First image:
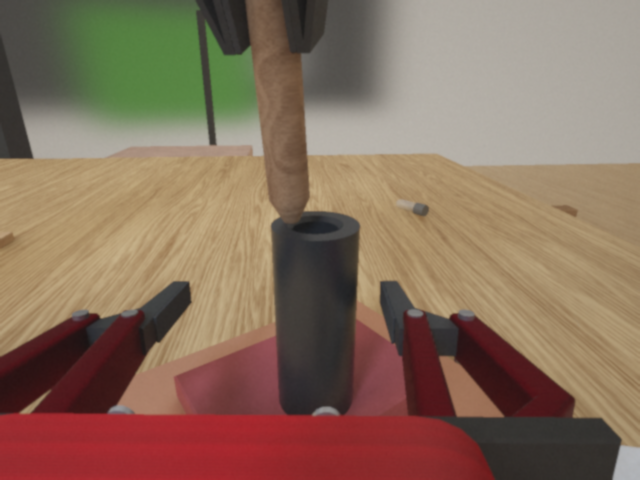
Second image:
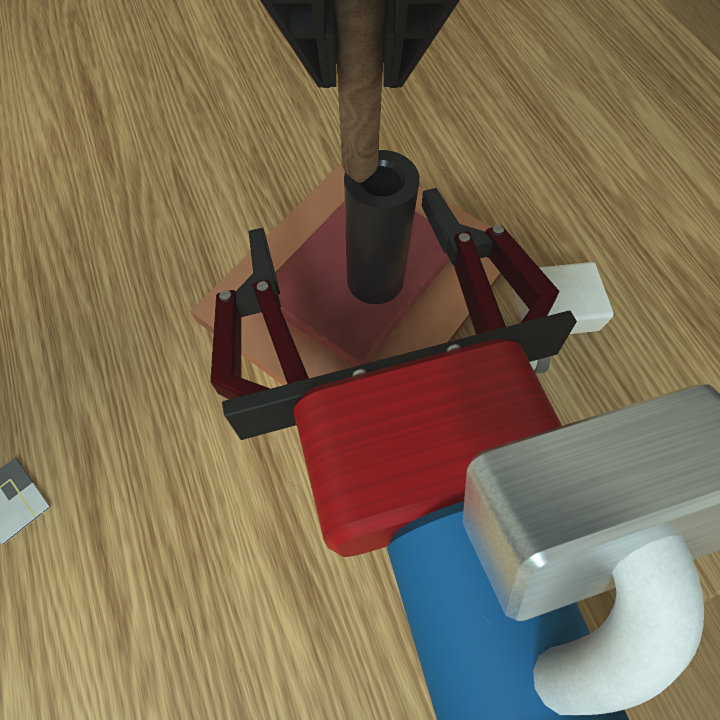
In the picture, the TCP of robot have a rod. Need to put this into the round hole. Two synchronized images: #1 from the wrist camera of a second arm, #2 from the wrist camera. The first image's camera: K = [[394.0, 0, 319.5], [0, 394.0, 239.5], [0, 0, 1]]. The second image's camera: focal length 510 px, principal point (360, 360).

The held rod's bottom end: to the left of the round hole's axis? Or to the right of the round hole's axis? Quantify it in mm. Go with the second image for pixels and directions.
8.5 mm left
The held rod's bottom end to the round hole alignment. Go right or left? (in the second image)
right
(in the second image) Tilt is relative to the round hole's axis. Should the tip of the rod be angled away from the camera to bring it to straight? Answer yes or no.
no
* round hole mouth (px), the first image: (315, 224)
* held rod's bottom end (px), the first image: (291, 220)
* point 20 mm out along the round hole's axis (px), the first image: (315, 163)
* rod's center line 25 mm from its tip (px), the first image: (284, 146)
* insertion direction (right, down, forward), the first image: [0.00, 0.93, 0.37]
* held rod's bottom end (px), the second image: (360, 176)
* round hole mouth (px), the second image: (381, 178)
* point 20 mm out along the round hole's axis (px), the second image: (384, 136)
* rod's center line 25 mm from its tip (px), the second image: (360, 130)
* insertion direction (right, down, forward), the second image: [-0.01, 0.41, 0.91]
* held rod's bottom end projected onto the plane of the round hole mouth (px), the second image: (359, 177)
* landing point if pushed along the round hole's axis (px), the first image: (291, 221)
